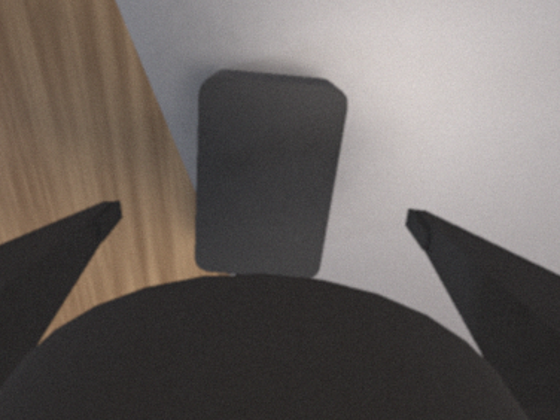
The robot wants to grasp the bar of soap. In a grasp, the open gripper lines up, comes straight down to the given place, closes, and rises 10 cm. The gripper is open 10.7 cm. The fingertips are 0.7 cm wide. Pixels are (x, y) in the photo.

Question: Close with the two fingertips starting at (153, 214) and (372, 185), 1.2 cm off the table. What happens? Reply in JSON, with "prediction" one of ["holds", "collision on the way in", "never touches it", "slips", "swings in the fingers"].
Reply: {"prediction": "holds"}
